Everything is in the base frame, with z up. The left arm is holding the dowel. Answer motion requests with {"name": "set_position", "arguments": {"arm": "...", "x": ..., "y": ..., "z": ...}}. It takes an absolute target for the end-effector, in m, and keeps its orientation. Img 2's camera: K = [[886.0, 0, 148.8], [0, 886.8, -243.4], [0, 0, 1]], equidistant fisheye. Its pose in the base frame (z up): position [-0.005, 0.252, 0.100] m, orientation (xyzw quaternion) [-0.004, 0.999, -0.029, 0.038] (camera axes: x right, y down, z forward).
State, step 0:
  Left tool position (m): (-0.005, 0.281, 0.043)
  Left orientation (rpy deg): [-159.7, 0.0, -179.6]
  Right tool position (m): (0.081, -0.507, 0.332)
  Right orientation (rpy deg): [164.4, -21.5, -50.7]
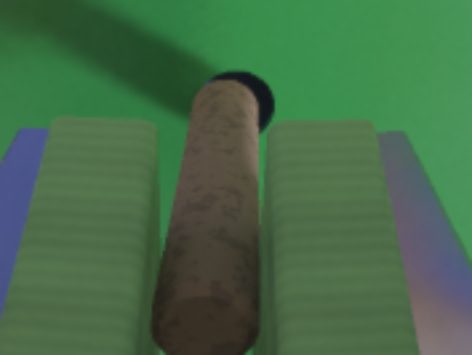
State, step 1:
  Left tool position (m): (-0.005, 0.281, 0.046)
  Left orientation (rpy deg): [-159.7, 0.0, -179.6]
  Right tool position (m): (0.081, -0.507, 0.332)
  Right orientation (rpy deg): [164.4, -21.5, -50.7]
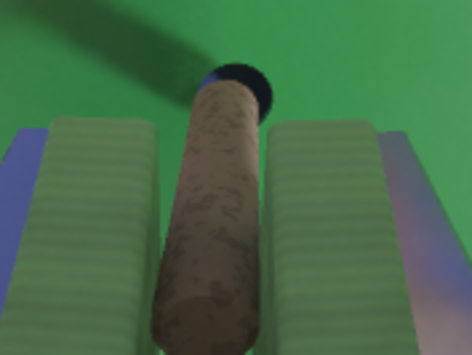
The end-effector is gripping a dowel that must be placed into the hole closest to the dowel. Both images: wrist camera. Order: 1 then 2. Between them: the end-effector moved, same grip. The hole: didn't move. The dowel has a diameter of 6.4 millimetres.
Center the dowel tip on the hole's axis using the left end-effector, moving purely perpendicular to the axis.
{"name": "set_position", "arguments": {"arm": "left", "x": -0.006, "y": 0.281, "z": 0.046}}
